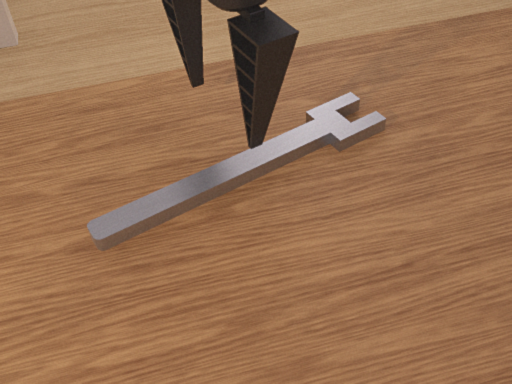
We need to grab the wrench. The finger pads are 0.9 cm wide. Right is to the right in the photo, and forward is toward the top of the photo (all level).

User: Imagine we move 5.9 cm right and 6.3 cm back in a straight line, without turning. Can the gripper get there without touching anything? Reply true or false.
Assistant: true
